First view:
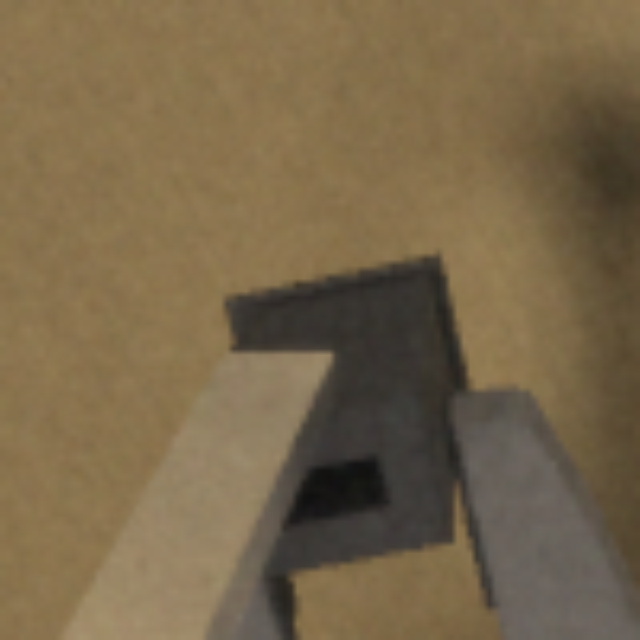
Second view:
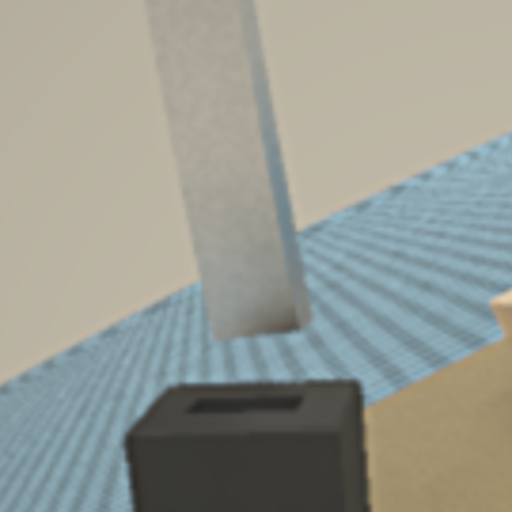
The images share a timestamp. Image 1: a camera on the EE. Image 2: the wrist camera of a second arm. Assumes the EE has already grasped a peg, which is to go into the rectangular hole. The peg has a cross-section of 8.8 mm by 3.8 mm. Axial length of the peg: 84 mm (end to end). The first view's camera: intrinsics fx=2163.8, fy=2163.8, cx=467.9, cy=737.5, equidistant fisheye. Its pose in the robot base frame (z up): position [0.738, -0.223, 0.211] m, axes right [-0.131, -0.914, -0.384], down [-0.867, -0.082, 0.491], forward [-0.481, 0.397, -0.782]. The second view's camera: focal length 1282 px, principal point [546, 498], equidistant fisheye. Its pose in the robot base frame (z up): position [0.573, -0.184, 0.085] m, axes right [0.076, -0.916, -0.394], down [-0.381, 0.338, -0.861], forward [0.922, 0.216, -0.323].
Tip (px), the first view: [281, 375]
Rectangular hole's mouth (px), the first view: [327, 493]
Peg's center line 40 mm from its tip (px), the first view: [157, 620]
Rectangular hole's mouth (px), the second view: [246, 403]
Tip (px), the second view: [263, 330]
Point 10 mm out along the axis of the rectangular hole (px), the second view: [235, 288]
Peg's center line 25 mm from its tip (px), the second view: [211, 65]
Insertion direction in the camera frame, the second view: [0.02, 0.92, 0.38]
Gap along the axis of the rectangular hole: 3.3 mm
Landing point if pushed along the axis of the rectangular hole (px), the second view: [266, 364]
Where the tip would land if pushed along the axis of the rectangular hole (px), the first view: [284, 361]
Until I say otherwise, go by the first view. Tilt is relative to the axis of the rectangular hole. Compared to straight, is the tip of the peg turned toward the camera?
Yes
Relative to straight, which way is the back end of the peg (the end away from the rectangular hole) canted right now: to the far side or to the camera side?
Far side
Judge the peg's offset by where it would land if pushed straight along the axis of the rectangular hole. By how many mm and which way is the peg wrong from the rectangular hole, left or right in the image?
5.6 mm left
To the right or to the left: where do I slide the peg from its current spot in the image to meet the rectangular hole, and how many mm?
To the right, 5.6 mm
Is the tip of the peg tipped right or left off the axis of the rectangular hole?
Right
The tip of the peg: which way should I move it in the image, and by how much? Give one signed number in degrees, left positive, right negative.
6°
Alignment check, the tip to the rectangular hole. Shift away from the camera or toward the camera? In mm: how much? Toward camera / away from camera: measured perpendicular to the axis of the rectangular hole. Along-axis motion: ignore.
Away, 10.4 mm
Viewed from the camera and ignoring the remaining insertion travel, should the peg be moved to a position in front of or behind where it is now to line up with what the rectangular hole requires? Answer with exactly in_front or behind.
behind
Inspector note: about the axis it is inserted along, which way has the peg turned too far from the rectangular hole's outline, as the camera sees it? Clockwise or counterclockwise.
clockwise
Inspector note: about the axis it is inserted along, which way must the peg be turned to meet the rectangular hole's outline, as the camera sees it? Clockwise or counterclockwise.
counterclockwise
